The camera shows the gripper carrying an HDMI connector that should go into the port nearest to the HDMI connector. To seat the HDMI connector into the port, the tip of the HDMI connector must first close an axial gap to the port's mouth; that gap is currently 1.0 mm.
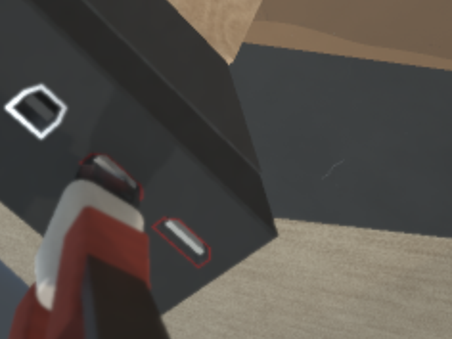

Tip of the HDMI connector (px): (110, 183)
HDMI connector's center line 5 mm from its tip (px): (106, 198)
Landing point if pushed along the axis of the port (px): (110, 180)
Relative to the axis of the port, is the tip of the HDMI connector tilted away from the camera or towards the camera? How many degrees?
Away, 4°
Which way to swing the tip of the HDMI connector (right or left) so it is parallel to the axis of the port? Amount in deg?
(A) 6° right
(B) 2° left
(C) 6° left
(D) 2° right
C
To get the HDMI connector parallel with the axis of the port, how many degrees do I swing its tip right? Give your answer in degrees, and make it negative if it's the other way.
-6
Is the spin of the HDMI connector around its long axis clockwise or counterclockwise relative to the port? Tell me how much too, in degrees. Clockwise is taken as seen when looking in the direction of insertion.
Counterclockwise, 16°
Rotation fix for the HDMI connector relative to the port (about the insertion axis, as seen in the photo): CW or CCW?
CW
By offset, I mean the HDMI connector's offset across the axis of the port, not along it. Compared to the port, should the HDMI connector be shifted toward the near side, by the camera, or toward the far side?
Toward the near side, 0.8 mm.
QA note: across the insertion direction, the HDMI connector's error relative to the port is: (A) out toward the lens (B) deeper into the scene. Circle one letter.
B
